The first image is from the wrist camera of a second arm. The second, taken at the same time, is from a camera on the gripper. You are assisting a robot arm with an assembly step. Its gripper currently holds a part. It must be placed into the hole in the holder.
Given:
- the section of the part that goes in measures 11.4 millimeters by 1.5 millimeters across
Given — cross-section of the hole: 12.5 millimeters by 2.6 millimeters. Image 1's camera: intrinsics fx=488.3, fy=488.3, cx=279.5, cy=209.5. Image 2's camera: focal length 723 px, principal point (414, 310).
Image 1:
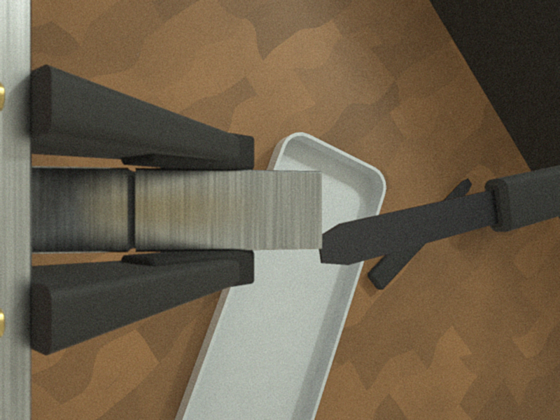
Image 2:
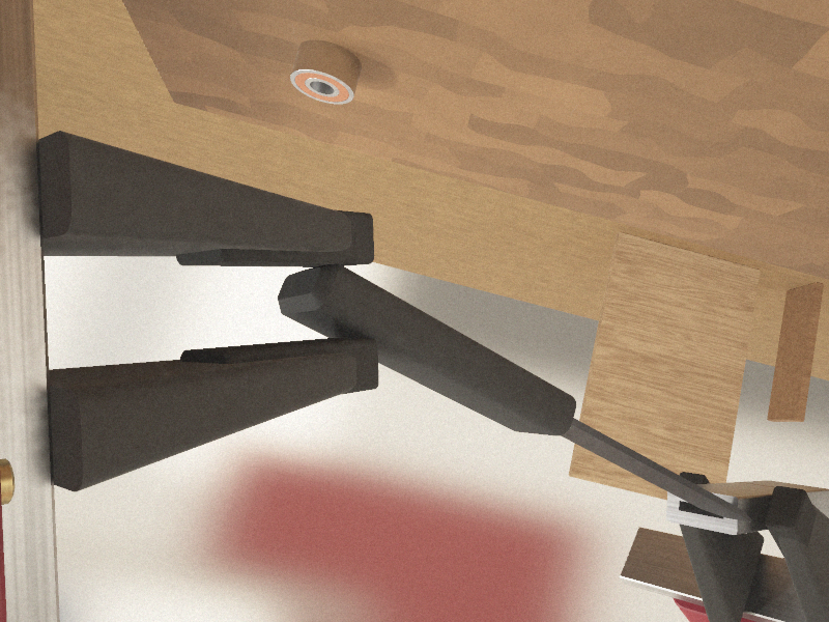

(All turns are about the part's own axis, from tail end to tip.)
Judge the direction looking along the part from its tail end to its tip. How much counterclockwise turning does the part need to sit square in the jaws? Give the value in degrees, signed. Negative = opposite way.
-4
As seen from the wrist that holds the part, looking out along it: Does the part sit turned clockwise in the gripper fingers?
No
